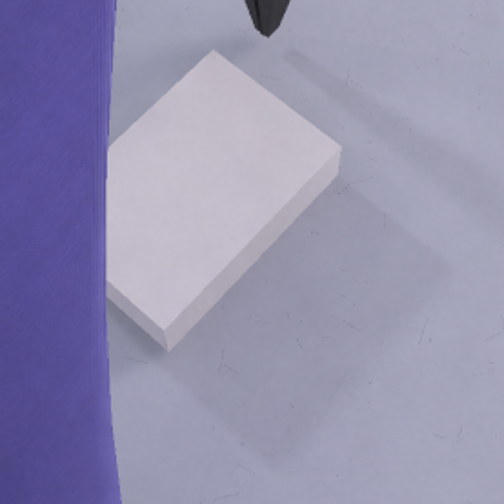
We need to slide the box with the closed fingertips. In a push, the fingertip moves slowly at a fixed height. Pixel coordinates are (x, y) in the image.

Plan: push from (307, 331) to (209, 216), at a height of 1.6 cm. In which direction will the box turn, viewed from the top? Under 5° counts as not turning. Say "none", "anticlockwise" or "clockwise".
none
